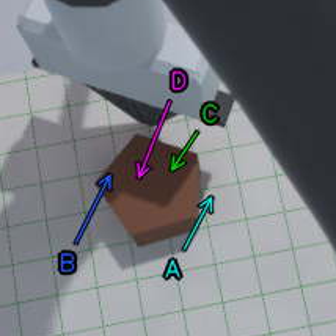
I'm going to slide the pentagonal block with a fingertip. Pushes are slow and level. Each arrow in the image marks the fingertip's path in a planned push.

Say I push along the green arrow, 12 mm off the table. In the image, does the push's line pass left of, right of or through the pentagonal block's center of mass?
Through it

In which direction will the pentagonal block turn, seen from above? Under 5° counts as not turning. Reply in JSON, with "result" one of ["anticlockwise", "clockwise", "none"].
{"result": "none"}
